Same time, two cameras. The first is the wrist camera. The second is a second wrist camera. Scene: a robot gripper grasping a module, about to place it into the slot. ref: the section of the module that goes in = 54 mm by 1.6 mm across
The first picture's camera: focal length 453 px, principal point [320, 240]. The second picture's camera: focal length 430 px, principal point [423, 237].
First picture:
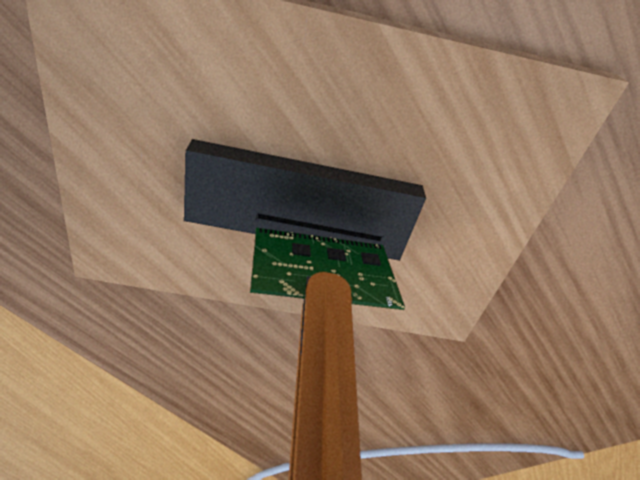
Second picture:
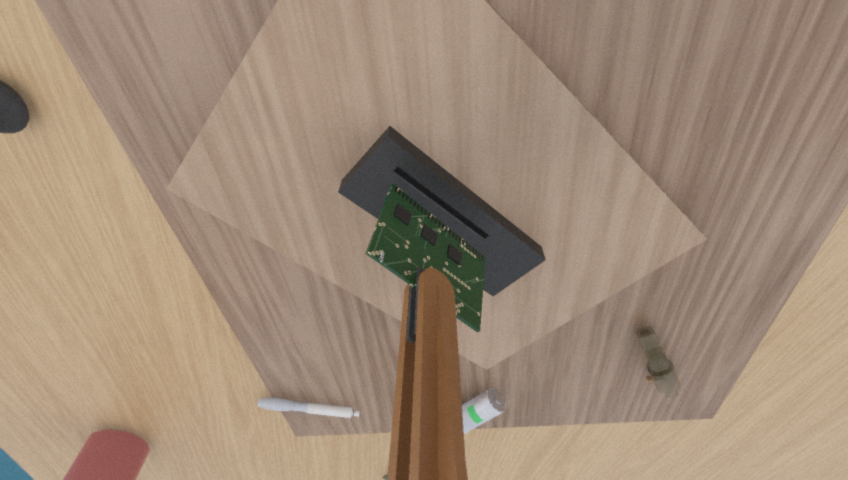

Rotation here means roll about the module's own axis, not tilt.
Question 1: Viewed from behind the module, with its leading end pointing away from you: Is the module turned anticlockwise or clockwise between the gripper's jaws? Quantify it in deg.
0°
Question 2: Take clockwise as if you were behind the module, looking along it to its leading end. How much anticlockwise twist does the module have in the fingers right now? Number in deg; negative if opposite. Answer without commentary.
0
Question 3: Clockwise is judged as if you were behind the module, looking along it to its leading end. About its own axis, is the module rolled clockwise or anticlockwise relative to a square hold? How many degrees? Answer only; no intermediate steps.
0°
